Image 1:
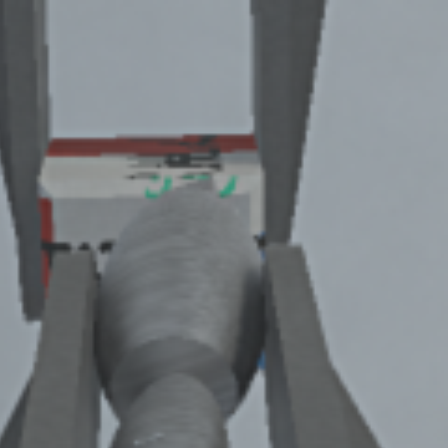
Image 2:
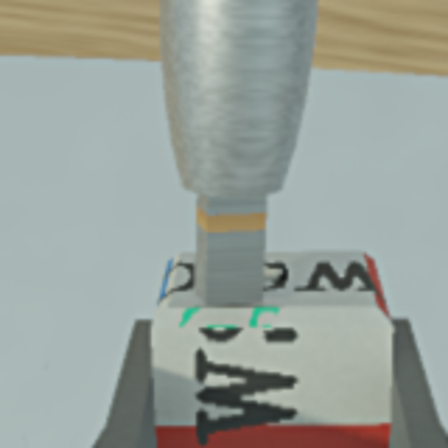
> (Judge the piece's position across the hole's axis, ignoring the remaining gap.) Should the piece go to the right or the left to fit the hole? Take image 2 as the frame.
It should go to the right.
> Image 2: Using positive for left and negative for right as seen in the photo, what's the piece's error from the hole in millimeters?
+2.7 mm
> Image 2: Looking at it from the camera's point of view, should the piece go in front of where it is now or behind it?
behind
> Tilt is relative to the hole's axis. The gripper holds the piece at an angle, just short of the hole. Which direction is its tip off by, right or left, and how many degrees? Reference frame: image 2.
Left, 3 degrees
